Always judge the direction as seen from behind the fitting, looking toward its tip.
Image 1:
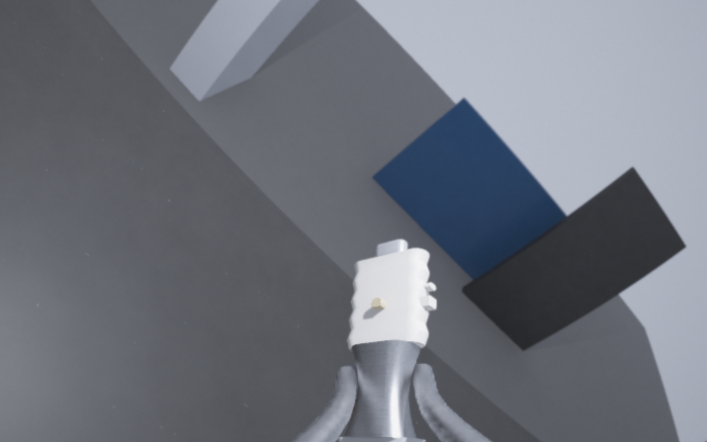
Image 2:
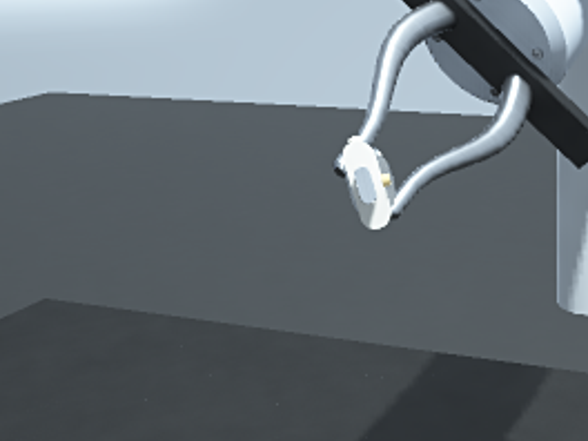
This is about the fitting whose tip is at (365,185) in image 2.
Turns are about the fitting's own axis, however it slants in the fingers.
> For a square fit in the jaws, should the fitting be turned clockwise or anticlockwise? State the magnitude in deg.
31° clockwise

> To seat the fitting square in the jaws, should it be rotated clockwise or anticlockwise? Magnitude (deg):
31° clockwise
